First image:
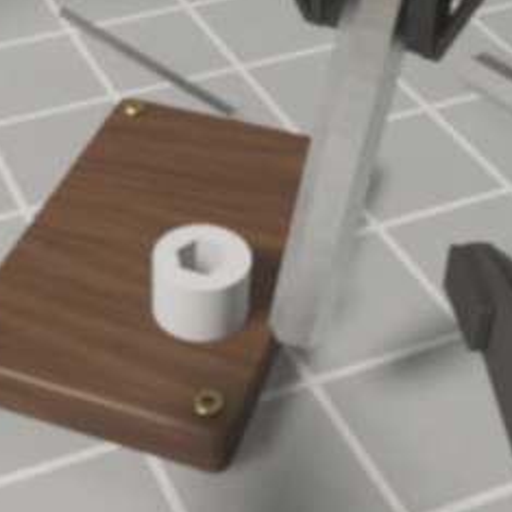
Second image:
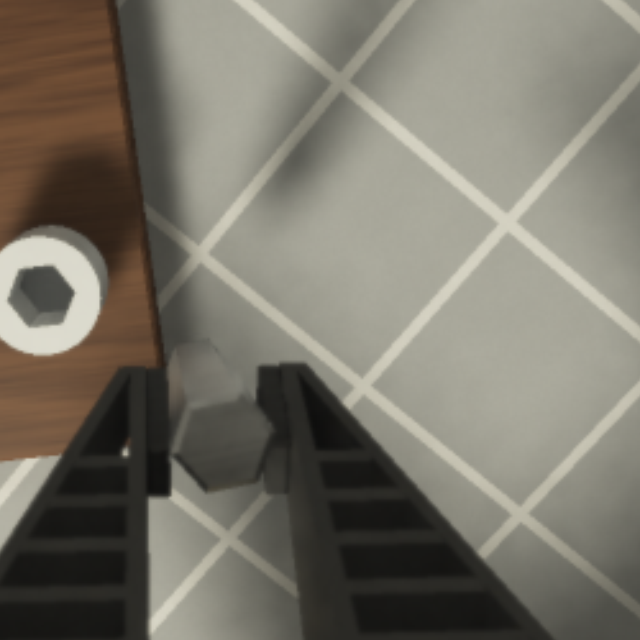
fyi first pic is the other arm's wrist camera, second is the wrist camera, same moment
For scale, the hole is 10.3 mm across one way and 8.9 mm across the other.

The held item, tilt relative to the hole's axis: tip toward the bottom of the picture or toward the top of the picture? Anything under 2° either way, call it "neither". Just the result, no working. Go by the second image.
down

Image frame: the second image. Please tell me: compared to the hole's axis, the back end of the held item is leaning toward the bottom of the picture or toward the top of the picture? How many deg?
up, 8°

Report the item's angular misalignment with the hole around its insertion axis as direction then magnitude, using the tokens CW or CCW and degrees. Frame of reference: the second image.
CCW 5

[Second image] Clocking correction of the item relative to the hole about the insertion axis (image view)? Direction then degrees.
CW 5 deg

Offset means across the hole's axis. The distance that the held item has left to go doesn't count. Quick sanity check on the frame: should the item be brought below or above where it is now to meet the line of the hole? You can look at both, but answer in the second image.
Above

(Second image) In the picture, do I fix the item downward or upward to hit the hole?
Fix it upward in the picture.

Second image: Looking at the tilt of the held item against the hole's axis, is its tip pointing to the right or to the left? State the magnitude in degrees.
left, 3°

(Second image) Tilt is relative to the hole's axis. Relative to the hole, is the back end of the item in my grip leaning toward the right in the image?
Yes
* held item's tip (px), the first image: (296, 332)
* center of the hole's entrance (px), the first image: (202, 256)
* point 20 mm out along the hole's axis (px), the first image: (205, 167)
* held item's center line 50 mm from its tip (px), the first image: (366, 58)
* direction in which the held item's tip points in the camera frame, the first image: [-0.11, 0.79, 0.61]
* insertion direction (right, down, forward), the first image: [0.01, 0.73, 0.69]
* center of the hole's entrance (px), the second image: (41, 296)
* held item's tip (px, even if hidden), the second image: (197, 369)
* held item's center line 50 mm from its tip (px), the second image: (211, 409)
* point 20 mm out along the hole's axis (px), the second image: (19, 323)
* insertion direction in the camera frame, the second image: [0.06, -0.26, 0.96]
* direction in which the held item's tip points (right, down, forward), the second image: [0.00, -0.12, 0.99]
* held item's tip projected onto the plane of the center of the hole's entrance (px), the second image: (197, 367)
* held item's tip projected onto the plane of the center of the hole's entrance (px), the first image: (296, 337)
